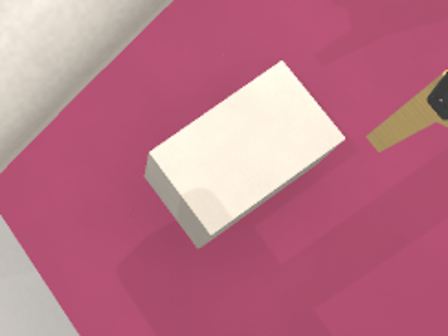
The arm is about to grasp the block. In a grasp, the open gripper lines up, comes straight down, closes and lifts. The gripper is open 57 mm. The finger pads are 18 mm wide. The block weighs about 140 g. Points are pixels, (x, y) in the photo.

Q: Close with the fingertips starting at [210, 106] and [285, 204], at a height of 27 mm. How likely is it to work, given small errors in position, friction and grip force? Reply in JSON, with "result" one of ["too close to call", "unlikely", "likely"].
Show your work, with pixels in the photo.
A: Way in: clear.
The fingers overlap it by 20 mm from their tips.
Width at the pads: 44 mm
Once gripped, the pads press on it head-on.
Weight: about 140 g
Center of mass: [238, 158], 4 mm horizontally from the middle of where it's gripped
The pads can hold that.
Answer: {"result": "likely"}
